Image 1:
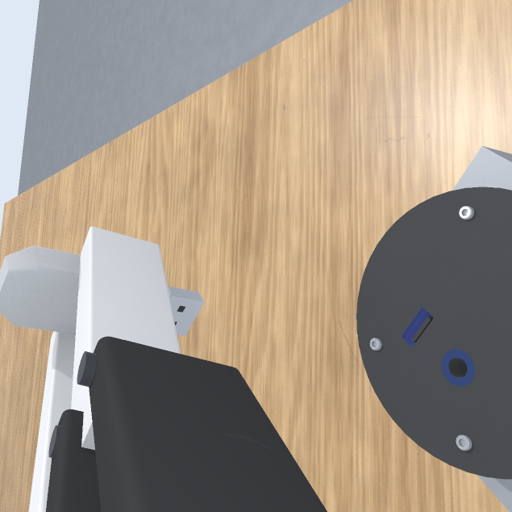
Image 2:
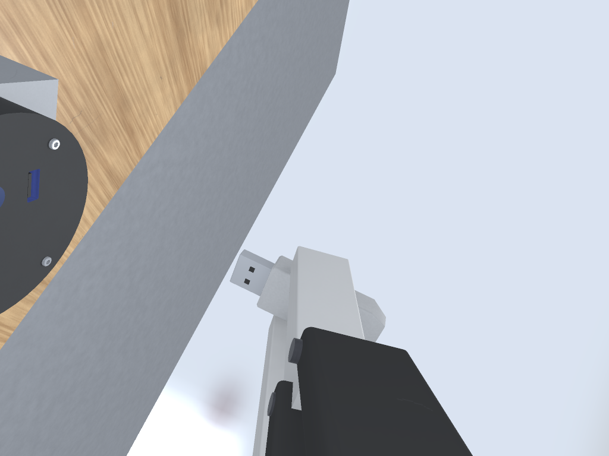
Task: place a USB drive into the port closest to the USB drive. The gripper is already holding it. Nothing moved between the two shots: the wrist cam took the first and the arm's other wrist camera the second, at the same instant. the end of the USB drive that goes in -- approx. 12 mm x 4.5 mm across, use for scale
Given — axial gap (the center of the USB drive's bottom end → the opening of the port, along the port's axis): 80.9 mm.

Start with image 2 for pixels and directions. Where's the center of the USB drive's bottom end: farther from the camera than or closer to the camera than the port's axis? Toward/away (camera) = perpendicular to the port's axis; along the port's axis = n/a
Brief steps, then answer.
Image 2: tip at (236, 265), port at (33, 185)
Image 1: tip at (192, 314), port at (417, 327)
Let g be the gap along the axis, d the offset away from image 2's camera, and s the offset downward in image 2
s ≈ -3.4 mm
In image 2 it looks 63.7 mm out along the axis: 0.8 g + 0.6 d + 0.01 s = 63.7
In image 1 it looks 2.1 mm across the axis (down is positive): -0.96 d - 0.3 s = 2.1
Solving: g = 80.5 mm, d = -1.1 mm
Answer: Closer
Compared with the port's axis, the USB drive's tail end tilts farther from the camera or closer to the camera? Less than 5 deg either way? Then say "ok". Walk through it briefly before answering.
If it were straight, the USB drive would be seen about 78° from end-on
It's seen about 81° from end-on
Its tail end leans 81 - 78 = 3° farther from the camera, so its tip points closer to the camera
Answer: ok
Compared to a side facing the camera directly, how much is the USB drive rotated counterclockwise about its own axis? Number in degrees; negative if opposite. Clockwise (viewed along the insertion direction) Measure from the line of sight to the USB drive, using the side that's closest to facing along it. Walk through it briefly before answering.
Across its tip, its midline runs from (231, 278) to (242, 251)
Square to the camera, that would run from (228, 281) to (244, 249)
So it's rolled about 35° counterclockwise
Answer: 35
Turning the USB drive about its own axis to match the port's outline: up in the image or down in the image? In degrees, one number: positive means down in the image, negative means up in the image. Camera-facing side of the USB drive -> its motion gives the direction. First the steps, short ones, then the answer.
Across its tip, its midline runs from (231, 278) to (242, 251)
Matched to the port, that would run from (231, 278) to (242, 251)
So it's rolled about 0°
Answer: 0
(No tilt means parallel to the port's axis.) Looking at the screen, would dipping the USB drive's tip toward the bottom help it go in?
Yes
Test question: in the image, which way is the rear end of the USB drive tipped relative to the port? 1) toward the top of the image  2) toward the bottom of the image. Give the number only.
2
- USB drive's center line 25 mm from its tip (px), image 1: (108, 299)
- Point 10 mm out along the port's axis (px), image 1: (394, 325)
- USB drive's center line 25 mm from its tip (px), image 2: (302, 296)
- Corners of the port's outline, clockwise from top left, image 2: (28, 171), (40, 168), (38, 198), (27, 203)
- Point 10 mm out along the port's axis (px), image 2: (57, 196)
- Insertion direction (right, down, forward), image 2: [-0.92, -0.39, 0.10]
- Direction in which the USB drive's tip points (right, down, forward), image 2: [-0.90, -0.43, 0.04]
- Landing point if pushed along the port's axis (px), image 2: (36, 176)
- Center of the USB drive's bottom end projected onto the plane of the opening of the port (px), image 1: (408, 333)
